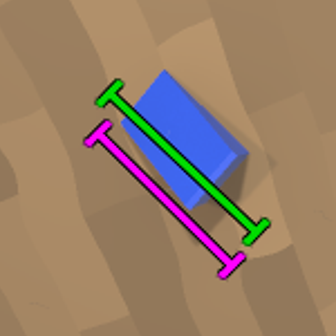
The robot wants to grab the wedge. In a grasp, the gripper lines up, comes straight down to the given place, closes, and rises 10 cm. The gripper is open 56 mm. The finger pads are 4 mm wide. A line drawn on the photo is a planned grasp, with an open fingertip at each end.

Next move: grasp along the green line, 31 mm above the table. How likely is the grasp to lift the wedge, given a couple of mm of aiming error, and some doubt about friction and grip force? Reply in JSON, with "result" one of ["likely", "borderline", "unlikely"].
{"result": "unlikely"}
